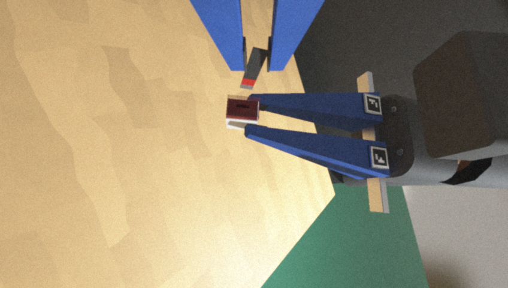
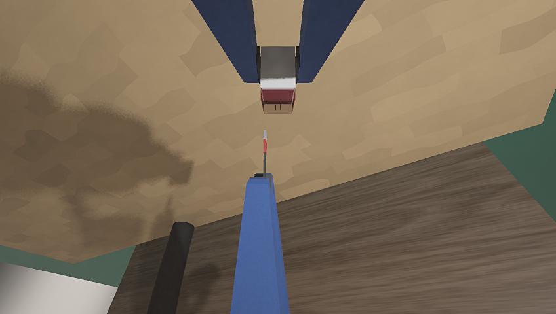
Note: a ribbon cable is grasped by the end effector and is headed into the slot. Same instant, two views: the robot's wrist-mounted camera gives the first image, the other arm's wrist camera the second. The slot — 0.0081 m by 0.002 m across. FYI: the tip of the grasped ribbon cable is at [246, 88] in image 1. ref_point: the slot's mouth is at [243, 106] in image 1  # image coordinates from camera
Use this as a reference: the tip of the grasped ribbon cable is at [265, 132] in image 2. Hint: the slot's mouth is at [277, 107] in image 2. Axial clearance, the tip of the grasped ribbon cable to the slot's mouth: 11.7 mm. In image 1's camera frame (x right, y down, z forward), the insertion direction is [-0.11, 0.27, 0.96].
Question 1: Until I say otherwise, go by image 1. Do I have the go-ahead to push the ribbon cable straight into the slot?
Not yet. Tilt the ribbon cable's tail end 7° left, pivoting on its tip. Move the ribbon cable 6 mm toward the camera. Then push it straight in.
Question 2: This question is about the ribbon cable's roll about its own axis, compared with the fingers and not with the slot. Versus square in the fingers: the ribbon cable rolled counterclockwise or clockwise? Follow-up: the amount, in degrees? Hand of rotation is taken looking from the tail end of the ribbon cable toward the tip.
clockwise, 2°
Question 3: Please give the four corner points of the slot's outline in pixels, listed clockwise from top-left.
[236, 104], [249, 105], [249, 108], [236, 106]
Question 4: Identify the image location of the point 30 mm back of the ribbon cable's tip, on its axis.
[259, 52]
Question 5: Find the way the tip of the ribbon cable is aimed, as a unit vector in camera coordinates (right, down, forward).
[-0.24, 0.26, 0.94]
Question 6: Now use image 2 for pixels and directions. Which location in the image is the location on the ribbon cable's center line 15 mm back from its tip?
[264, 165]
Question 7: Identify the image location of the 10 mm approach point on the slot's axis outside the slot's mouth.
[277, 129]
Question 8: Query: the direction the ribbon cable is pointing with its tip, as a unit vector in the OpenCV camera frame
[0.01, -0.98, 0.21]
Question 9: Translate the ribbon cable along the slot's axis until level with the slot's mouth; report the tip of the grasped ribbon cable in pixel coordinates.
[265, 107]
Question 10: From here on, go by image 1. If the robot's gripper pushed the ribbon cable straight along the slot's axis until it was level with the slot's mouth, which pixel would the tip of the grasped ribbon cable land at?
[244, 97]
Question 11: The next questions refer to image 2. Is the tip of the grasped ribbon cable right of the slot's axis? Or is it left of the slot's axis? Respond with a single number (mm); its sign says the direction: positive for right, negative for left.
-6
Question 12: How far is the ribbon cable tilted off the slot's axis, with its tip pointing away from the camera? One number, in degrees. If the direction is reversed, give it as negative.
7
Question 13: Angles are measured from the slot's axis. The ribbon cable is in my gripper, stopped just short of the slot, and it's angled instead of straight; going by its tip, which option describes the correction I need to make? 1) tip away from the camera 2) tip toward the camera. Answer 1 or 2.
2
